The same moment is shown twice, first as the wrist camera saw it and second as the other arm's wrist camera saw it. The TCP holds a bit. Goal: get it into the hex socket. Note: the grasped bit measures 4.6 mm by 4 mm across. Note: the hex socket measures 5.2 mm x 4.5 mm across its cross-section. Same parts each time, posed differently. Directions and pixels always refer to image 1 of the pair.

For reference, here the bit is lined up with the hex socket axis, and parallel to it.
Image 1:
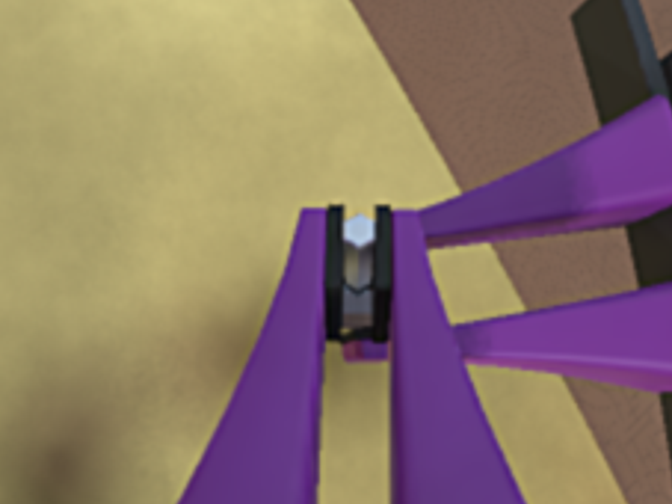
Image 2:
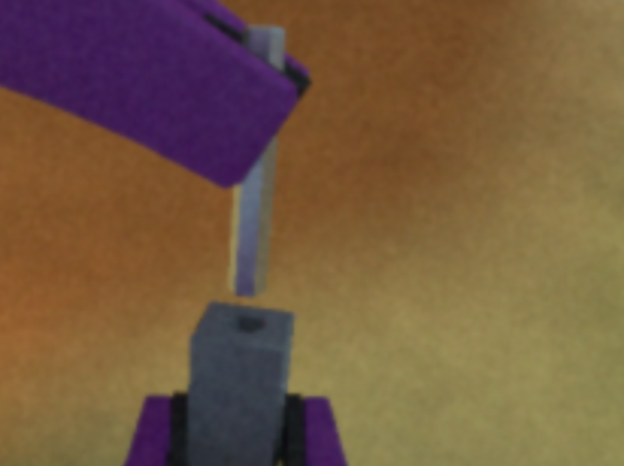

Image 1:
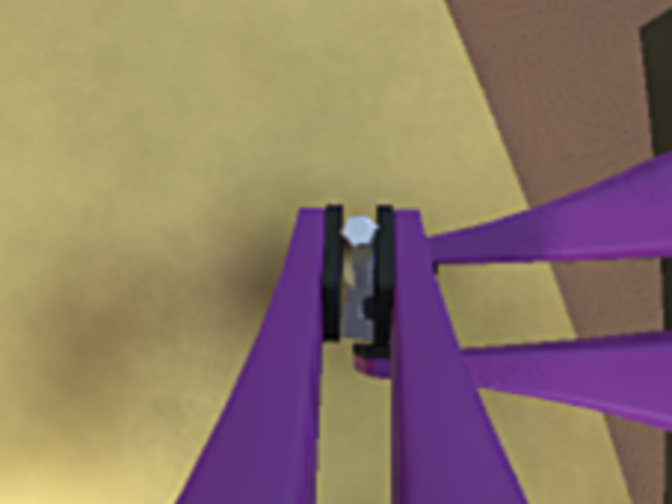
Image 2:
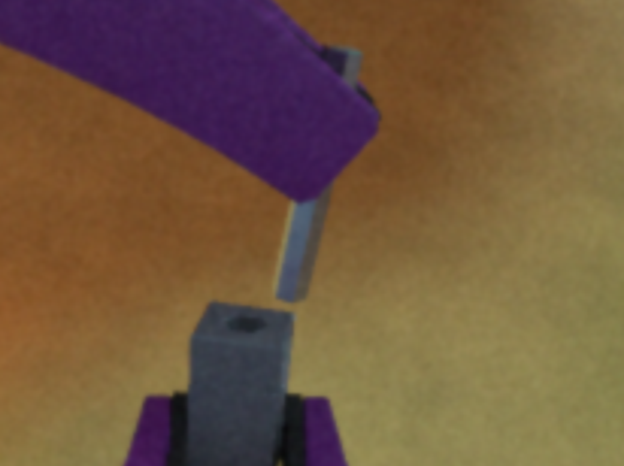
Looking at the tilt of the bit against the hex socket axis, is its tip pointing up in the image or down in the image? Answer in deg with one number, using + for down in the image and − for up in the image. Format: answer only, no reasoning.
+6

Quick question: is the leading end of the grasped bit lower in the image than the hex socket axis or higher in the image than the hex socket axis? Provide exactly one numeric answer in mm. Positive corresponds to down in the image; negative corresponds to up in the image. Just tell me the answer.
-5.3

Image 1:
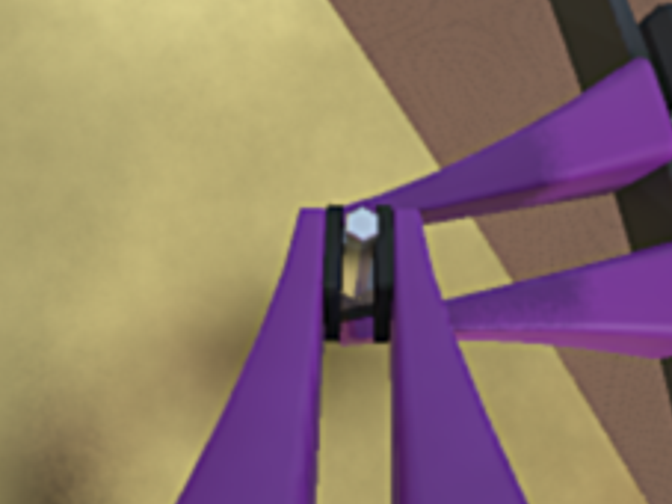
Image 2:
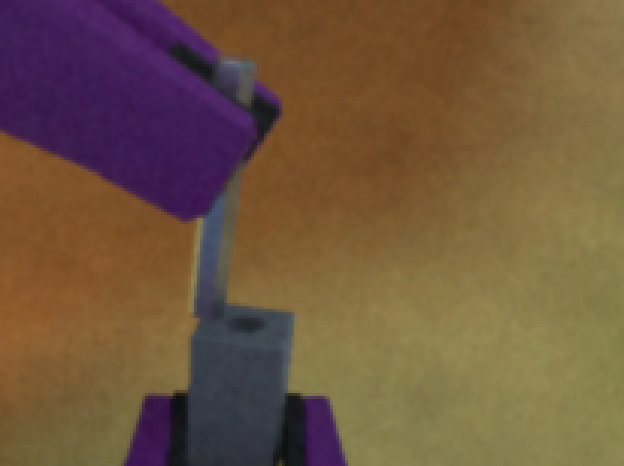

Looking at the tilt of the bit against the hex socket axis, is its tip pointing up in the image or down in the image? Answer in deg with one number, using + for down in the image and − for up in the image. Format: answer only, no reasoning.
+4

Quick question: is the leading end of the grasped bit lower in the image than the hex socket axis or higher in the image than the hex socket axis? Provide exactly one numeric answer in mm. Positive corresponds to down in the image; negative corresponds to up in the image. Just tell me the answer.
+4.7

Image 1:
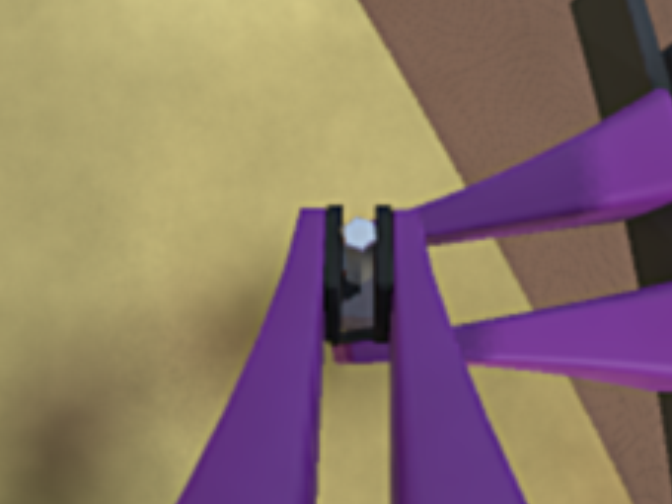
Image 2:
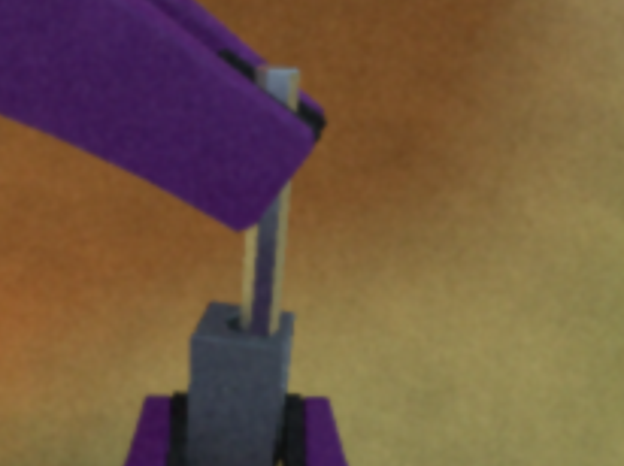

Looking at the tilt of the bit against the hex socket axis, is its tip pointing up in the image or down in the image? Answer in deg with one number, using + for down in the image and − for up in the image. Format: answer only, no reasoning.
0

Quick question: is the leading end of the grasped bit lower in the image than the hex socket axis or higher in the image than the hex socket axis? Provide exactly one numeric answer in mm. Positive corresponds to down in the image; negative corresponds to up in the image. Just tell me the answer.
-2.1
